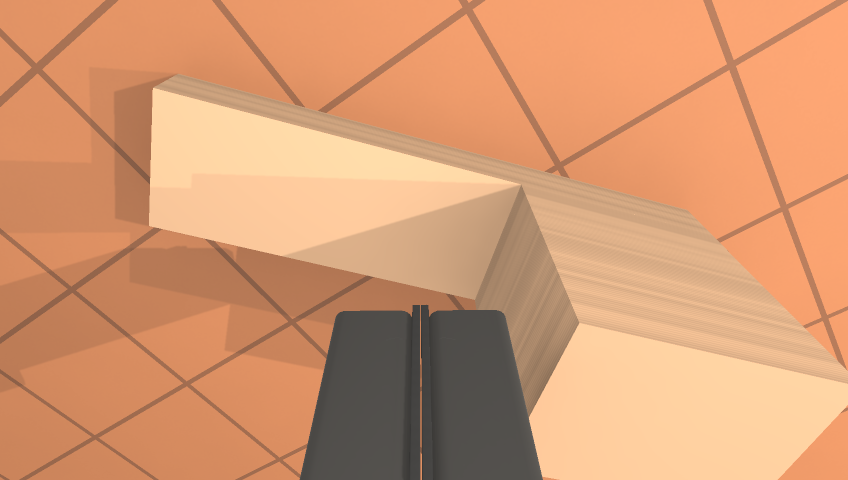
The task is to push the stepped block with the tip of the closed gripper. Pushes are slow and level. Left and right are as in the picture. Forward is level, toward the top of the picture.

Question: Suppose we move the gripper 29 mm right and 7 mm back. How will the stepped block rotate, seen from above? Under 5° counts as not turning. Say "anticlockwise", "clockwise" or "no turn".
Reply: no turn
